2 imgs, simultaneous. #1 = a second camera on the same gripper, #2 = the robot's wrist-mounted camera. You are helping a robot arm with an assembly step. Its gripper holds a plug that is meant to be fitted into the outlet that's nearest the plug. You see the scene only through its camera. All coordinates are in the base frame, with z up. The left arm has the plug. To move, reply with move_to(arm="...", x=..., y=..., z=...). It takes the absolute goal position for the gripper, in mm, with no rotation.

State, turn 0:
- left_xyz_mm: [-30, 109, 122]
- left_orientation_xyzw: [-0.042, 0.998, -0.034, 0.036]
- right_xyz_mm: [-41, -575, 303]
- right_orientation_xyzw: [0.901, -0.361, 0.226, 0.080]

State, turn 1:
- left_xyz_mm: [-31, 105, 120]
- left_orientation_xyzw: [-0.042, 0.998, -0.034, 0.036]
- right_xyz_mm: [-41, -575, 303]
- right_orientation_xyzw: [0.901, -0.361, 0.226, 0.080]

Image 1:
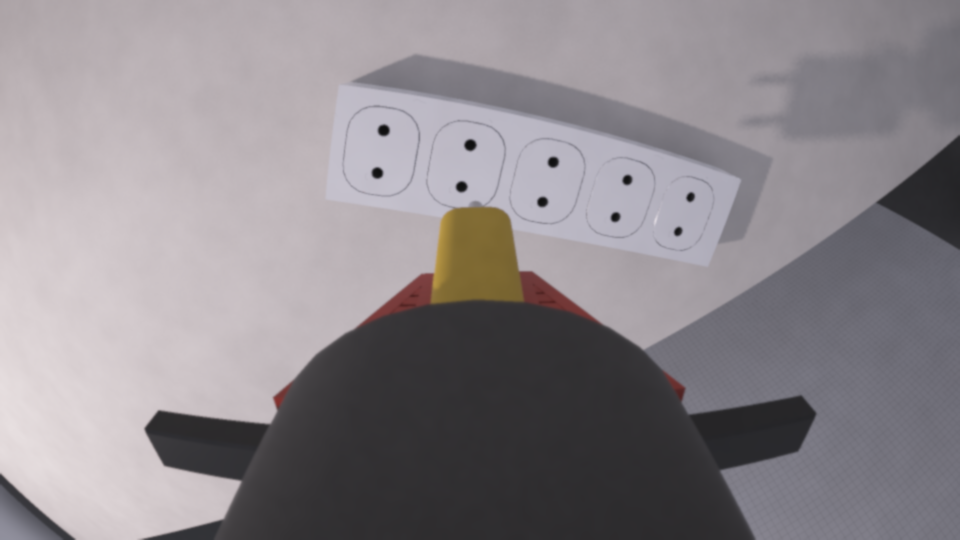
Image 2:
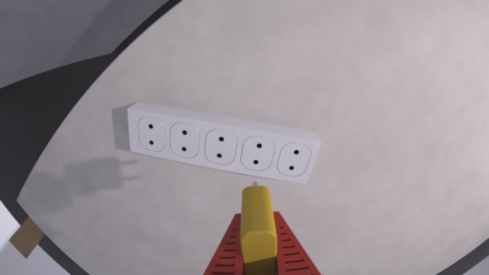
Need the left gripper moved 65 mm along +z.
move_to(arm="left", x=-31, y=105, z=185)
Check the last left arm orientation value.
[-0.042, 0.998, -0.034, 0.036]
